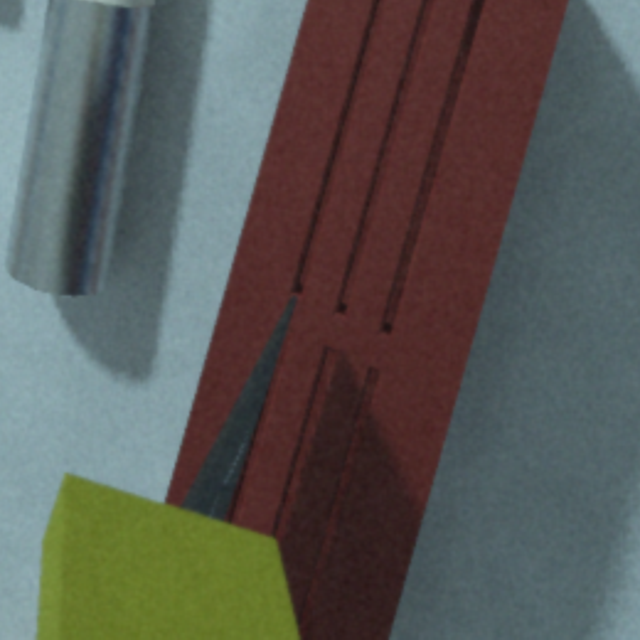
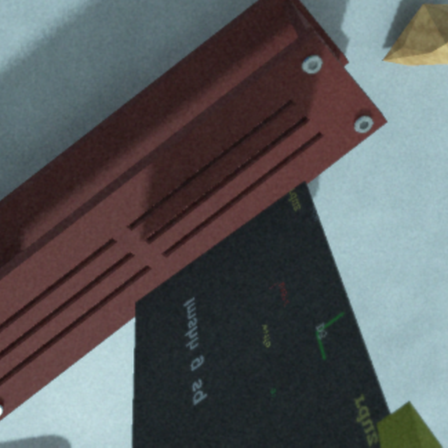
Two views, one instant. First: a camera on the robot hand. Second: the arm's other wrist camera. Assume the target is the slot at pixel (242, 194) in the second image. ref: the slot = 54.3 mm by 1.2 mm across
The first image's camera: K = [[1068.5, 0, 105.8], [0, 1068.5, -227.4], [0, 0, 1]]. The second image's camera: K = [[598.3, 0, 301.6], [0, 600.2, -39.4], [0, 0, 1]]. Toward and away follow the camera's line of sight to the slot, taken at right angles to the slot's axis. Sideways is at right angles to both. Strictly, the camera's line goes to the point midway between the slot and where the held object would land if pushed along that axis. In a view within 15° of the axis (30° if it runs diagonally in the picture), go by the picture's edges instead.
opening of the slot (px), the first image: [238, 501]
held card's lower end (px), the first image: [237, 469]
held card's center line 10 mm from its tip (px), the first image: [220, 506]
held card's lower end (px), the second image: [220, 241]
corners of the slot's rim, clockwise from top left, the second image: [166, 251], [316, 134], [319, 137], [169, 253]
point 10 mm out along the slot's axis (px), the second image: [248, 221]
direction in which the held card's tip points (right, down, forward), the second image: [-0.23, -0.32, 0.92]
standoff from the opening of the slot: 9 mm
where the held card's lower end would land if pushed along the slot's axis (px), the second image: [217, 216]
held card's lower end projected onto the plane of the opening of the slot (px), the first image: [252, 440]
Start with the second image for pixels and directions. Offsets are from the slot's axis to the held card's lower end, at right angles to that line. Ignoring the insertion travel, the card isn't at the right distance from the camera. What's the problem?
It's too far from the camera.
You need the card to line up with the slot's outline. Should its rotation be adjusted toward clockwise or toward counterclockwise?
It should be adjusted toward counterclockwise.
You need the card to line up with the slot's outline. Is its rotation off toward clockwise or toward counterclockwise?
It's off toward clockwise.
